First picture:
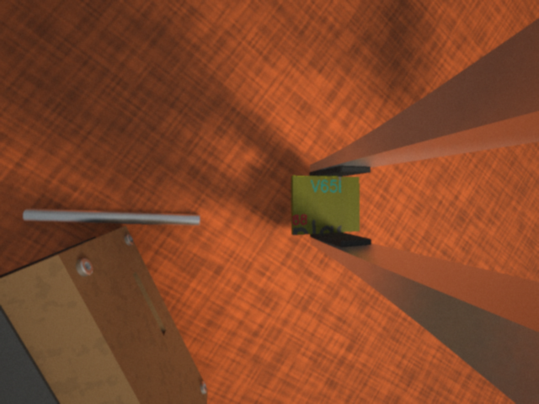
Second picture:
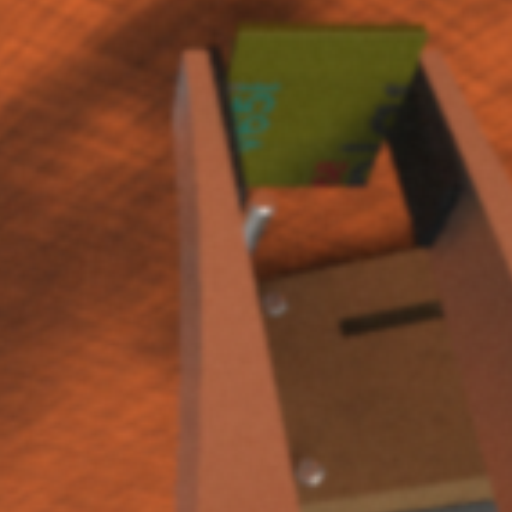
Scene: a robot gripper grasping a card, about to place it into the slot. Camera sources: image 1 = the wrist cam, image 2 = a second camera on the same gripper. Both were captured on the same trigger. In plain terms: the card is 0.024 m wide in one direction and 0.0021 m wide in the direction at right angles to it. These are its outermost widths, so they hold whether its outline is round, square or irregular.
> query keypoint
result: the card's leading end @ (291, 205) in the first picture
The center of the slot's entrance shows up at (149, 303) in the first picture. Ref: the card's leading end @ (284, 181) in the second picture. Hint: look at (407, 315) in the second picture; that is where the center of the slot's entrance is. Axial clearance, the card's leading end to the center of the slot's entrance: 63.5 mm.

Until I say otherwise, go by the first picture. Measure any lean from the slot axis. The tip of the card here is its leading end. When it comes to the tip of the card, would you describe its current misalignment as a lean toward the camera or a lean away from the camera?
Toward

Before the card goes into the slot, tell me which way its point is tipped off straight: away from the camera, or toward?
Toward

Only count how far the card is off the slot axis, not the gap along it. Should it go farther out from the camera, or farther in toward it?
Farther out from the camera, 6.4 mm.

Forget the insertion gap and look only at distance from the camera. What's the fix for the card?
Move it away from the camera.

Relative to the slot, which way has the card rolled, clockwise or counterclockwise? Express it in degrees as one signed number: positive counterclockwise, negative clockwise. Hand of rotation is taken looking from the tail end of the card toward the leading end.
-1

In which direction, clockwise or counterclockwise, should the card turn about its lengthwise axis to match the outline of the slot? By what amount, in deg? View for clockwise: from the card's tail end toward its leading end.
1° counterclockwise

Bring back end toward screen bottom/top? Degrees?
Toward screen top, 21°

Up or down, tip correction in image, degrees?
Down 21°

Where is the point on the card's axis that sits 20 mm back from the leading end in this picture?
(334, 204)

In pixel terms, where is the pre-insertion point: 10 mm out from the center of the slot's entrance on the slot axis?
(176, 290)

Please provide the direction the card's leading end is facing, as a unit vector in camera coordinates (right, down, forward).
[-0.95, 0.01, -0.31]

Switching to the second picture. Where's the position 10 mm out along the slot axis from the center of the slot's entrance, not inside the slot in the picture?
(401, 293)

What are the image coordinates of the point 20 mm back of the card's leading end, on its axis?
(312, 91)

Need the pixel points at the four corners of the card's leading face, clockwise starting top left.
(202, 176), (362, 176), (365, 187), (204, 187)

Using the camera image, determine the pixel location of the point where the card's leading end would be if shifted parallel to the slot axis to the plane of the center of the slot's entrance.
(347, 344)

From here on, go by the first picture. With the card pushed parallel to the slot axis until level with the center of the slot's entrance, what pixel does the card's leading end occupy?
(132, 278)

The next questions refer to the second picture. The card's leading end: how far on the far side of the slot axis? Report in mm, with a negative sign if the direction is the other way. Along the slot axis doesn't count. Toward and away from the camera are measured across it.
-2.9

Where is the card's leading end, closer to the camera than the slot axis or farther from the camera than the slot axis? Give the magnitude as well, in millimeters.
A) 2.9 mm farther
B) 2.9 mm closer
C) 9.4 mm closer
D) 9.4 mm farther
B

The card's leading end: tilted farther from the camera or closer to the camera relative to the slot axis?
Closer

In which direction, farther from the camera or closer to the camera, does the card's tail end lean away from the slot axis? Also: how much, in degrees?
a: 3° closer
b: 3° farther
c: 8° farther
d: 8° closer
b

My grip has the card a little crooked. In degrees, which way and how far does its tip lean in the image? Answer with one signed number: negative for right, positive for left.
23°

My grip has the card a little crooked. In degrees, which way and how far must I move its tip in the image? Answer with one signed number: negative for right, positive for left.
-23°
